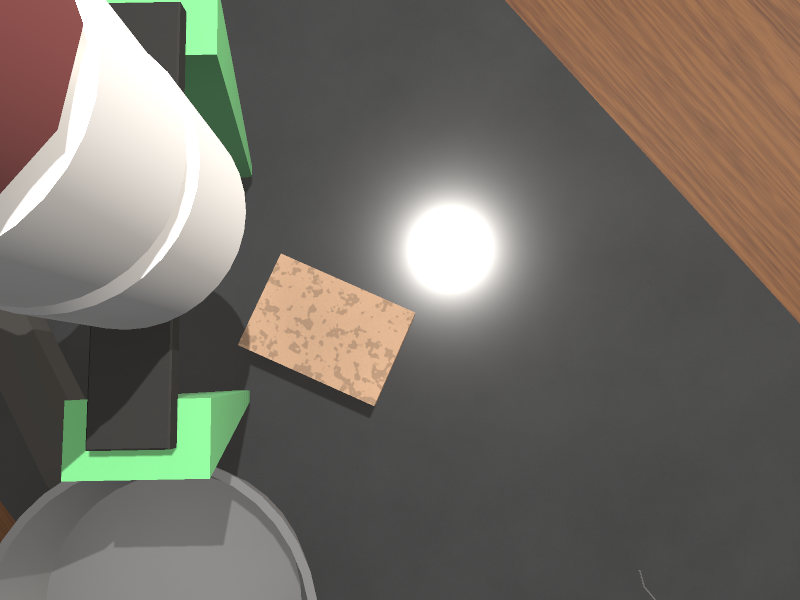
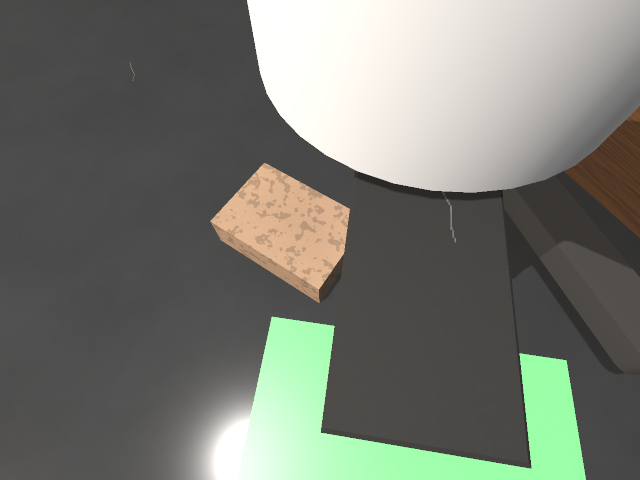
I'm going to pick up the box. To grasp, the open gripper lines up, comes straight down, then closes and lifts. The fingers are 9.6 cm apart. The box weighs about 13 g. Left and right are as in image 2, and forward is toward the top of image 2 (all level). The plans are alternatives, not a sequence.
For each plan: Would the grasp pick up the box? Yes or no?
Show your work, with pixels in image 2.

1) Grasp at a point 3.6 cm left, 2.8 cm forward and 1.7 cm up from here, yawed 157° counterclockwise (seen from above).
Open fingertips: [222, 300] and [339, 149]
Their height above the table: 2.3 cm
Way in: clear.
Between the pads: nothing. They close 0.3 cm short of it.
Answer: No

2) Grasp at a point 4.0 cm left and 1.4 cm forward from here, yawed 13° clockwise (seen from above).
Open fingertips: [233, 352] and [316, 185]
Their height above the table: 0.7 cm
Way in: clear.
The fingers overlap it by 1.3 cm from their tips.
Width at the pads: 4.3 cm
Once gripped, the pads press on it about 5° from head-on.
Weight: about 13 g
Center of mass: [290, 230], 0.0 cm horizontally from the middle of where it's gripped
The pads can hold that.
Answer: Yes

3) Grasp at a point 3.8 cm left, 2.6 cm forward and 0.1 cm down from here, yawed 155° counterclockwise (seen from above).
Open fingertips: [224, 316] and [335, 176]
Their height above the table: 0.5 cm
Way in: clear.
The fingers overlap it by 1.5 cm from their tips.
Width at the pads: 4.2 cm
Once gripped, the pads press on it head-on.
Weight: about 13 g
Center of mass: [290, 230], 0.1 cm horizontally from the middle of where it's gripped
The pads can hold that.
Answer: Yes
